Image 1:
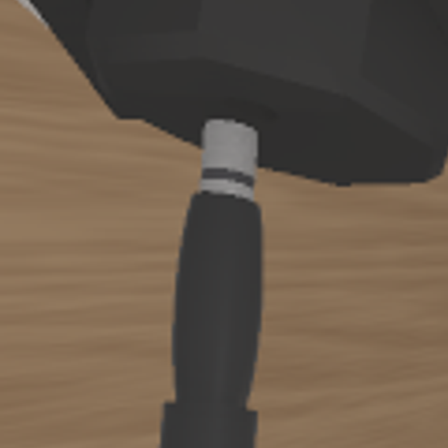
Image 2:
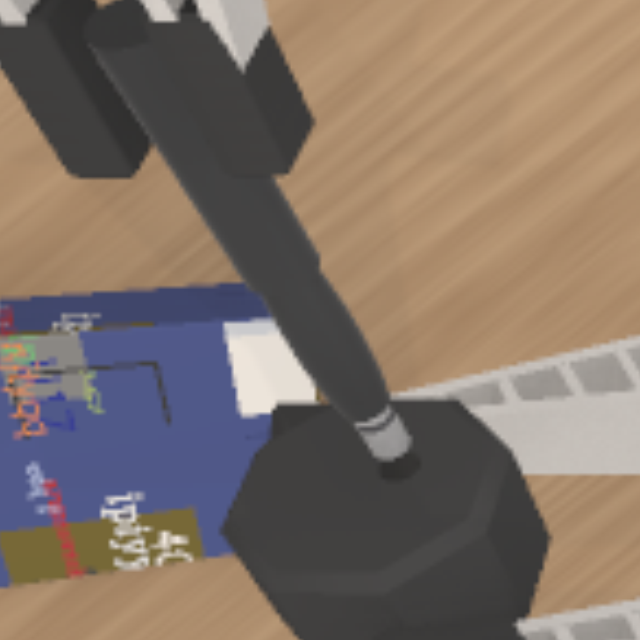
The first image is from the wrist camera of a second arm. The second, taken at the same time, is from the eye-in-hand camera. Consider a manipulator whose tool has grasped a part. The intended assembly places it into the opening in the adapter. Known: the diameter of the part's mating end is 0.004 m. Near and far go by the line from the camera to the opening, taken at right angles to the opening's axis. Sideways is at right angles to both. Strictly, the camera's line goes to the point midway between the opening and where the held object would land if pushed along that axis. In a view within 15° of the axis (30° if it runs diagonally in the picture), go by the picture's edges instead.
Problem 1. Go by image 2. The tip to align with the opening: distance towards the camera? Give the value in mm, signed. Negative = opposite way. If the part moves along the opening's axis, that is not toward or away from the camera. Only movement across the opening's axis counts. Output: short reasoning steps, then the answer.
Image 2: tip at (391, 445), opening at (399, 466)
Image 1: tip at (231, 128), opening at (250, 109)
Let g be the gap along the axis, d the offset away from image 2's camera, and s the offset to the right in image 2
s ≈ 0.3 mm
In image 2 it looks 2.3 mm out along the axis: 0.75 g + 0.66 d = 2.3
In image 1 it looks -1.1 mm across the axis (right is positive): -0.79 d - 0.61 s = -1.1
Solving: g = 2.0 mm, d = 1.2 mm
Final answer: 1.2

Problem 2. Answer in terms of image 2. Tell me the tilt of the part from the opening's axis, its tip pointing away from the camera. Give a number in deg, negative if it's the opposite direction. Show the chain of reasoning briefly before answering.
Tip at (391, 445)
50 mm back along its center line: (138, 36)
If it were straight, that would be at (160, 9)
The difference has a component of 17.7 px nearer to the camera
At about 6.52 px/mm, that's 17.7 / 6.52 = 2.7 mm
Its tail end leans asin(2.7 / 50) = 3° that way, so its tip points further from the camera
Final answer: 3

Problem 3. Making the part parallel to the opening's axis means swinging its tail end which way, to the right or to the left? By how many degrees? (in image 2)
right, 3°

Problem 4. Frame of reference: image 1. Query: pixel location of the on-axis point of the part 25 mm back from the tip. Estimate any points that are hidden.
(211, 405)

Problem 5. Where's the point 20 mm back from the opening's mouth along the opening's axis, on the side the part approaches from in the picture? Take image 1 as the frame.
(215, 325)

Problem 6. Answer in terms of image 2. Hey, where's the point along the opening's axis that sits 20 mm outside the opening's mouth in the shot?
(323, 323)

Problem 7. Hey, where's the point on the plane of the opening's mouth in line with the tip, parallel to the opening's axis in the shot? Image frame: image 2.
(398, 458)

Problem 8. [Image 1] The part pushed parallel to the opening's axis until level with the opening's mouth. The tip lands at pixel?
(235, 107)

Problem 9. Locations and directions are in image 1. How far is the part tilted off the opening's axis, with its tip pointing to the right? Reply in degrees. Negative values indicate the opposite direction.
-4
